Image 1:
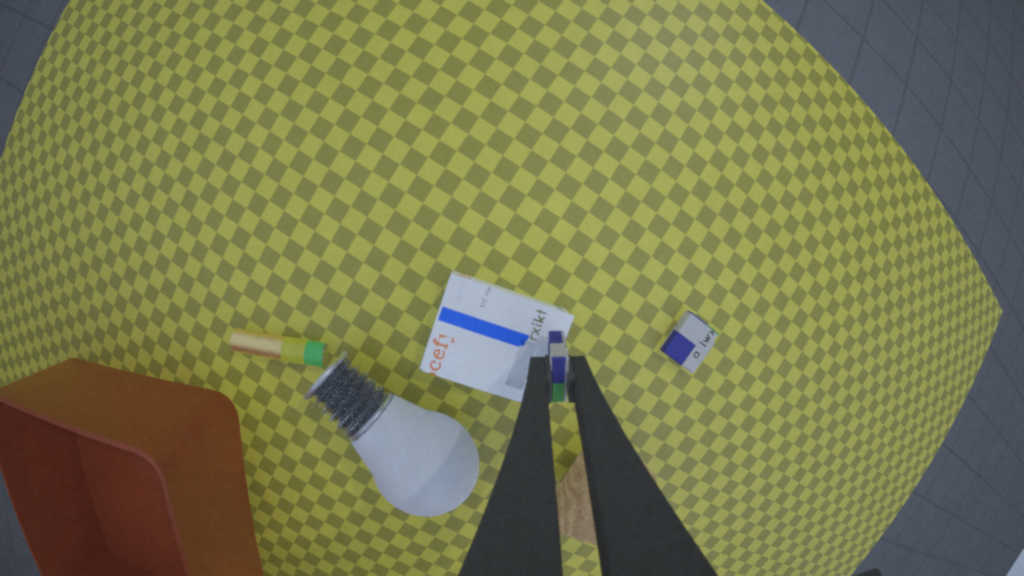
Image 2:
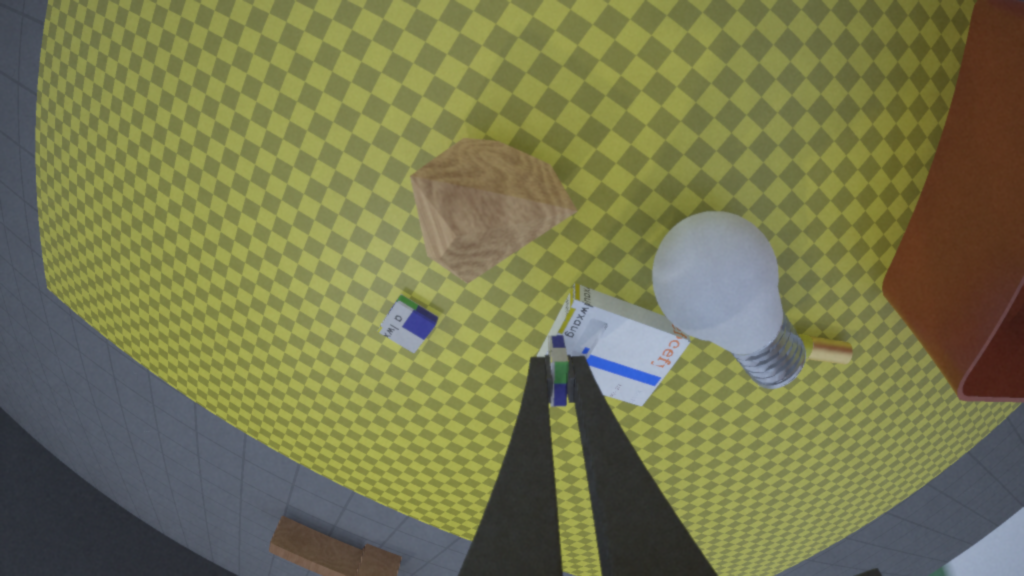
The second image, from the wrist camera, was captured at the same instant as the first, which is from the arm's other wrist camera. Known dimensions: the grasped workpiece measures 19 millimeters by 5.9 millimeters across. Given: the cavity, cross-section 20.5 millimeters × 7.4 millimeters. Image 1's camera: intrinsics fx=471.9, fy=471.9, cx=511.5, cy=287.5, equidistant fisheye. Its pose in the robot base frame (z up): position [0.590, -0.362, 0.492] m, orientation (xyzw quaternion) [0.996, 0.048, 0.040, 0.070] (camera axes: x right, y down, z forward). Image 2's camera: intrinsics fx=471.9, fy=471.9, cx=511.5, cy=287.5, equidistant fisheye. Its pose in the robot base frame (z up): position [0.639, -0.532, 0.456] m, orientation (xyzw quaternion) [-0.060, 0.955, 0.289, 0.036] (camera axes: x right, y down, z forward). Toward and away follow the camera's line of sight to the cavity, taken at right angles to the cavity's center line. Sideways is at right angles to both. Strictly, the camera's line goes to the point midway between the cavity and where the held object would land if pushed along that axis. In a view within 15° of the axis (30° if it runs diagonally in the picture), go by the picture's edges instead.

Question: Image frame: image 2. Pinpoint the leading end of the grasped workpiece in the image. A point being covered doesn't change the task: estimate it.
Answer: (555, 356)

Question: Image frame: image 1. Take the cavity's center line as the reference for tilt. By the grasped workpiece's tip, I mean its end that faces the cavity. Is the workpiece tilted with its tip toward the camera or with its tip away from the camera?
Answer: It's tilted 10° with its tip toward the camera.

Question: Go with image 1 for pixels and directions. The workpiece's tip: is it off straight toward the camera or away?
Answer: Toward, by 10°.

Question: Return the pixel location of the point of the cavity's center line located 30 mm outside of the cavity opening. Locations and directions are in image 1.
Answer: (530, 391)

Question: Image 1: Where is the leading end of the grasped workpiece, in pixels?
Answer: (555, 351)

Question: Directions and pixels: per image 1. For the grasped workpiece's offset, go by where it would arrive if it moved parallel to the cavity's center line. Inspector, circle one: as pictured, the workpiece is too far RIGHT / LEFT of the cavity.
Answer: Right

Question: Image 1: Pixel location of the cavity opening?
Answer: (522, 364)

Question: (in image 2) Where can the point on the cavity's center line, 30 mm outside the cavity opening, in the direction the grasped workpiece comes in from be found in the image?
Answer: (590, 395)

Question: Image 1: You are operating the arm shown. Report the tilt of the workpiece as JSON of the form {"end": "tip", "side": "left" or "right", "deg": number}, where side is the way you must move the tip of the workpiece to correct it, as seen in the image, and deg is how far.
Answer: {"end": "tip", "side": "left", "deg": 10}

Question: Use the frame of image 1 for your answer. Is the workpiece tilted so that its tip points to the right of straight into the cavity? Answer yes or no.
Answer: yes

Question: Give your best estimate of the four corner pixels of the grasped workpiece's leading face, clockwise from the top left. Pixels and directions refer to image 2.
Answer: (549, 335), (562, 335), (561, 375), (548, 375)

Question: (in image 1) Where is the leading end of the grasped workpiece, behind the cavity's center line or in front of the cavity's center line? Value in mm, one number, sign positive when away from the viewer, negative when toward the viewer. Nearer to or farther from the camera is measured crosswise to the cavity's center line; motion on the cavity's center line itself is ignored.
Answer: -0.6

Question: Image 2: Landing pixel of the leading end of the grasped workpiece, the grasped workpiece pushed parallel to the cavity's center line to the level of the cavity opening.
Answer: (555, 350)

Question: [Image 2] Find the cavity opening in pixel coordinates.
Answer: (589, 339)

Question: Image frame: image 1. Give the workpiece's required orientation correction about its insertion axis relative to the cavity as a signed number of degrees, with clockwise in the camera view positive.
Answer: 21°

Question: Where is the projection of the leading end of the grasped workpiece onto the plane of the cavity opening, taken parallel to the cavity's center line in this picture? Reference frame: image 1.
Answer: (554, 349)

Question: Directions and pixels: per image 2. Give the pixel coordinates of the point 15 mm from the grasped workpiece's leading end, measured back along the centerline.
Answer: (558, 375)

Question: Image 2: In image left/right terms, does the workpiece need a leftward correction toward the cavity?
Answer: No

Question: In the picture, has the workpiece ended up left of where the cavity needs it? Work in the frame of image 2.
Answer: Yes
